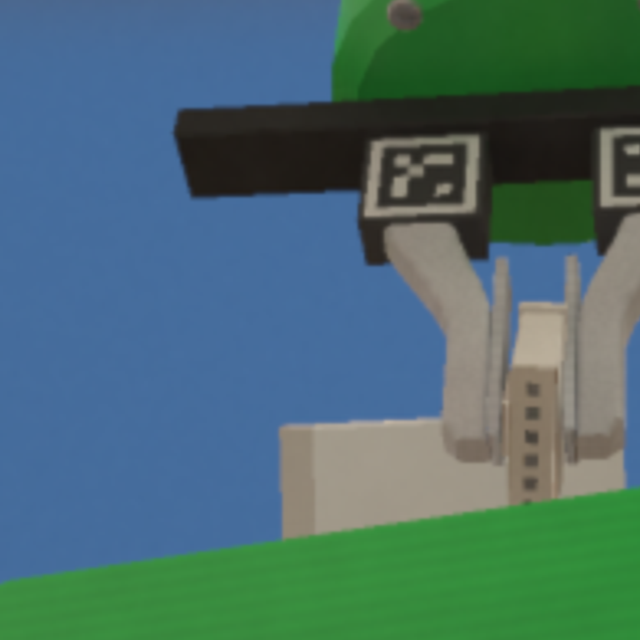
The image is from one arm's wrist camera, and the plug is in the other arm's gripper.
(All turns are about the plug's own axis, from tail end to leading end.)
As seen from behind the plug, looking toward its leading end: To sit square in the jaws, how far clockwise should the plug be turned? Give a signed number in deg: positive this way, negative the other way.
5.4
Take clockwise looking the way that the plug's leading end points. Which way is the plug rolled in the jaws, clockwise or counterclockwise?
counterclockwise
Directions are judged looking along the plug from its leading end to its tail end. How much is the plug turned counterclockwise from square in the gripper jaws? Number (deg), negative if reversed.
-5.4
